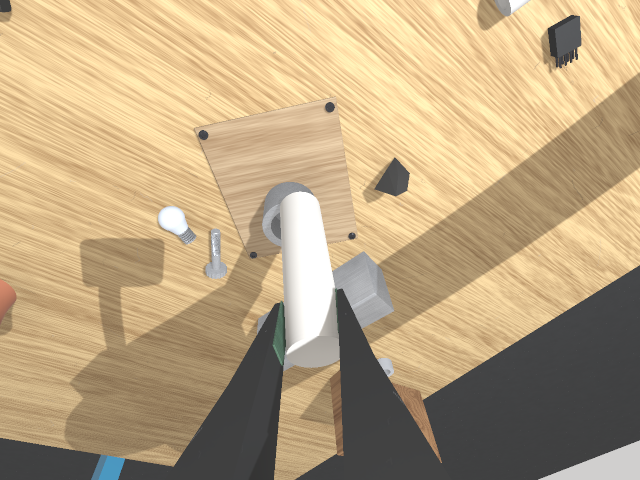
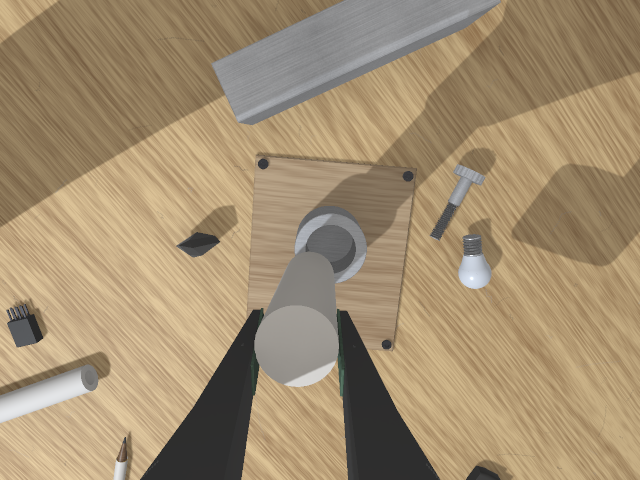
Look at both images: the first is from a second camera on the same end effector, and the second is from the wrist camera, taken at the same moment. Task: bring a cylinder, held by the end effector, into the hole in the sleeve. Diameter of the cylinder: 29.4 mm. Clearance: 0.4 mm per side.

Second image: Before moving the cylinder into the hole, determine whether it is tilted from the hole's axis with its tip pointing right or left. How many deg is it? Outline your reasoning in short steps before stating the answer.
Tip at (309, 275)
50 mm back along its center line: (305, 297)
If it were straight, that would be at (308, 305)
The difference has a component of 2.2 px left
At about 2.03 px/mm, that's 2.2 / 2.03 = 1.1 mm
Its rear end leans asin(1.1 / 50) = 1° that way, so its tip points right
So: 1 degree right
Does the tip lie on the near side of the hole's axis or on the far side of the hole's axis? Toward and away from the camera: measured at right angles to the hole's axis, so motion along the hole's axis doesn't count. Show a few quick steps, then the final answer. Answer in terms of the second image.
The second image: tip at (309, 275), hole at (330, 249)
The first image: tip at (299, 208), hole at (290, 226)
Let g be the gap along the axis, d the offset away from the second image's camera, and s the offset to the right in the second image
s ≈ -13.1 mm
In the second image it looks 14.1 mm out along the axis: 0.24 g + 0.97 d + 0.1 s = 14.1
In the first image it looks -13.5 mm out along the axis: 0.58 g - 0.76 d + 0.29 s = -13.5
Solving: g = 3.1 mm, d = 15.1 mm
So: Far side
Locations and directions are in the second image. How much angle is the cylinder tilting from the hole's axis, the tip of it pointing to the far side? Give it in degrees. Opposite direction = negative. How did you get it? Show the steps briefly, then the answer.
If it were straight, the cylinder would be seen about 17° from end-on
It's seen about 12° from end-on
Its rear end leans 17 - 12 = 5° to the near side, so its tip points to the far side
So: 5
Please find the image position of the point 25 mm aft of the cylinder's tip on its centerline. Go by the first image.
(302, 230)
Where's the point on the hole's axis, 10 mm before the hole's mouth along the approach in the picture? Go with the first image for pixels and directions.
(290, 234)
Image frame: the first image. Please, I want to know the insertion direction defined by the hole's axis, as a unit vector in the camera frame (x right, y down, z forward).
[-0.07, -0.61, 0.79]
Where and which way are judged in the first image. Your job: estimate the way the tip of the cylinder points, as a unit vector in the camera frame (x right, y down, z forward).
[-0.11, -0.67, 0.73]
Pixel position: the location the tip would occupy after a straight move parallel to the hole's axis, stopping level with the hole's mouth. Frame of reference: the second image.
(309, 274)
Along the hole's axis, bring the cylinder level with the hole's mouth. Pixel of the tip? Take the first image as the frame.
(299, 206)
